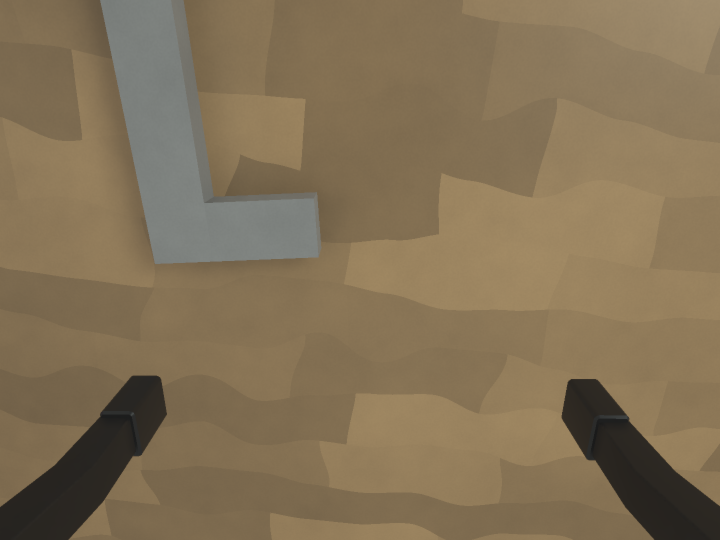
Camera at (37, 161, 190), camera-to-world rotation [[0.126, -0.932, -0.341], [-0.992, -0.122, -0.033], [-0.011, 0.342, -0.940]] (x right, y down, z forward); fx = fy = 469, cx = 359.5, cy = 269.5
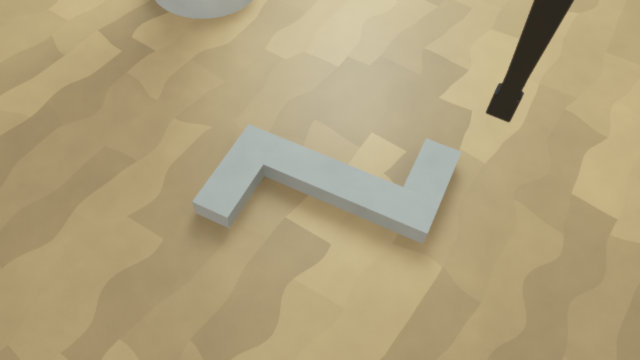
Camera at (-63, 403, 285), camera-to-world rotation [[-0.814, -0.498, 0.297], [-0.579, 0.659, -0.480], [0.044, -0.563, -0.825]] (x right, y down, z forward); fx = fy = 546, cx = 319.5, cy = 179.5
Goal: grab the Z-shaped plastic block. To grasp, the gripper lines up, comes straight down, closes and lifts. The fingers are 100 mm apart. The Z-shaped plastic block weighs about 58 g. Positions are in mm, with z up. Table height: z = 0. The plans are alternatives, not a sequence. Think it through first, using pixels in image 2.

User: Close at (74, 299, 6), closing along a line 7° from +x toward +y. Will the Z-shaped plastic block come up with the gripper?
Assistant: Open fingertips: (143, 179) and (284, 252)
Their height above the table: 6 mm
Way in: clear.
The fingers overlap it by 7 mm from their tips.
Width at the pads: 23 mm
Once gripped, the pads press on it head-on.
Weight: about 58 g
Center of mass: (332, 181), 76 mm horizontally from the middle of where it's gripped
The pads can hold that.
Answer: Yes.

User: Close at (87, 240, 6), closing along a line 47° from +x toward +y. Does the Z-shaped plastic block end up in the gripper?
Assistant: Open fingertips: (179, 151) and (333, 131)
Their height above the table: 6 mm
Way in: clear.
The fingers overlap it by 6 mm from their tips.
They meet a corner or a slope.
That's too steep for friction to hold.
Answer: No

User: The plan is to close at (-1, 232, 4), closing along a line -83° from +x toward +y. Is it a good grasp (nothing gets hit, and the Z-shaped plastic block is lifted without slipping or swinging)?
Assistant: Open fingertips: (340, 269) and (410, 147)
Their height above the table: 4 mm
Way in: clear.
The fingers overlap it by 8 mm from their tips.
Width at the pads: 23 mm
Once gripped, the pads press on it head-on.
Weight: about 58 g
Center of mass: (332, 181), 32 mm horizontally from the middle of where it's gripped
The pads can hold that.
Answer: Yes.
